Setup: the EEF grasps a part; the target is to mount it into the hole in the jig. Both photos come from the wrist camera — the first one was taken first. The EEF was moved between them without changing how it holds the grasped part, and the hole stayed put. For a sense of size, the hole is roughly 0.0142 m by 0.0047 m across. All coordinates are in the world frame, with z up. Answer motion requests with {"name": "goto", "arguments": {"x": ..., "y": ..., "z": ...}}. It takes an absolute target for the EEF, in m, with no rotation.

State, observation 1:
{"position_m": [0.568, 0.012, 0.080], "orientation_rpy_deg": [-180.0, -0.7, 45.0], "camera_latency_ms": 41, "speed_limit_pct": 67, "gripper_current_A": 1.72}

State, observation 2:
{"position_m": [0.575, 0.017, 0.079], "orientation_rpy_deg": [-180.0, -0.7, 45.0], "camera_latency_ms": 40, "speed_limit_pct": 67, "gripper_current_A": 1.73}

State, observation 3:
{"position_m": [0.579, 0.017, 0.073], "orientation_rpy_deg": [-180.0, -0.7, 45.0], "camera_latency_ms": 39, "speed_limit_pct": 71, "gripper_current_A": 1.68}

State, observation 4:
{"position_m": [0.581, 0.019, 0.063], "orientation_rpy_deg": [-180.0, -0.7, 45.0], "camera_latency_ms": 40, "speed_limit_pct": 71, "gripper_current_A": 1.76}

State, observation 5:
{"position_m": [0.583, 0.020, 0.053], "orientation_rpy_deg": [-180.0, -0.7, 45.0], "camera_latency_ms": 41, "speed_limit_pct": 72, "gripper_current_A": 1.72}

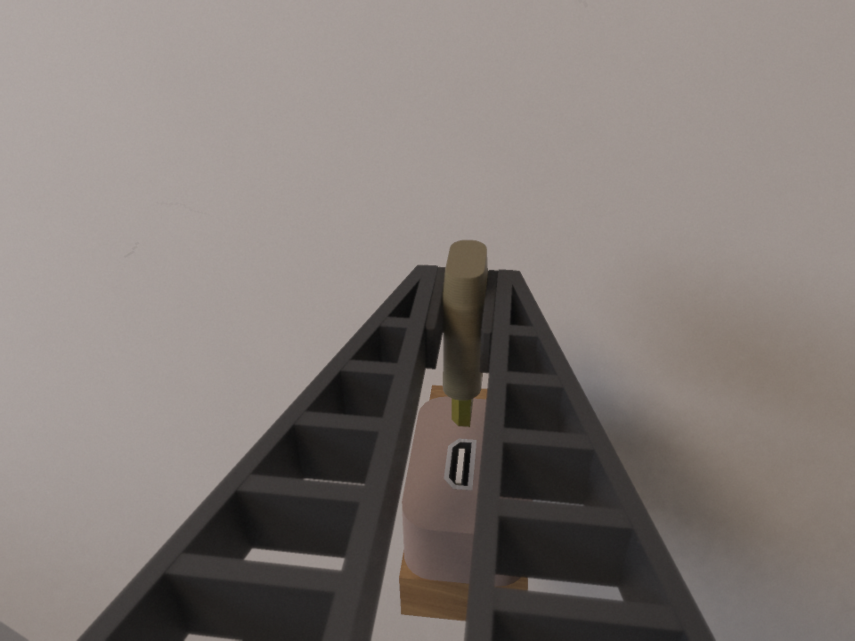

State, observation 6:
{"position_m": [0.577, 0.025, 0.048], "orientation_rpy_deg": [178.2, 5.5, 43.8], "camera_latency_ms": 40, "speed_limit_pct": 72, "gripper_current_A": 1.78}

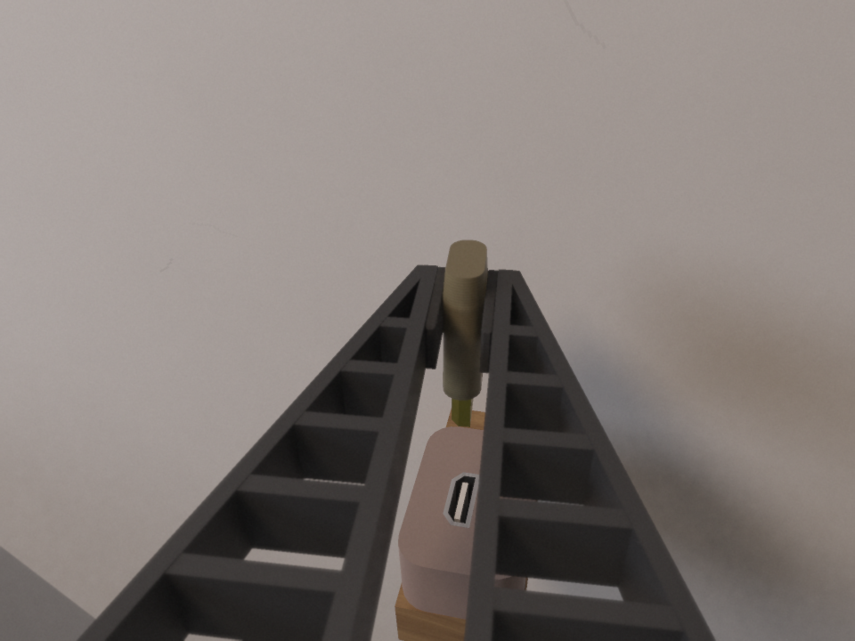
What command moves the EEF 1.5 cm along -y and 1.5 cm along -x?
{"name": "goto", "arguments": {"x": 0.562, "y": 0.010, "z": 0.048}}
